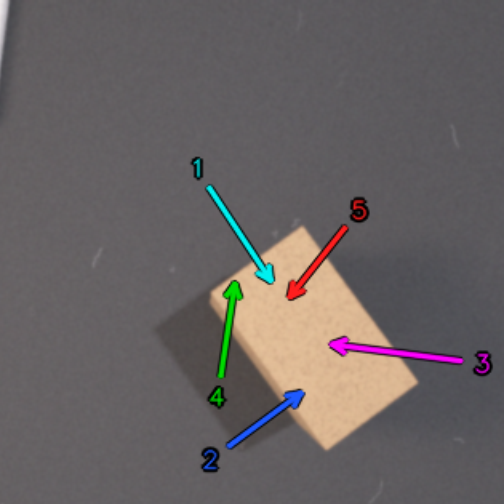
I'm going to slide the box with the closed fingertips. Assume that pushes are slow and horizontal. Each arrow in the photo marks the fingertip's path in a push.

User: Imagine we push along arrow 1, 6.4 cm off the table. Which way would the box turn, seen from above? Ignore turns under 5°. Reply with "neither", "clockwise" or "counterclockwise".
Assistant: neither
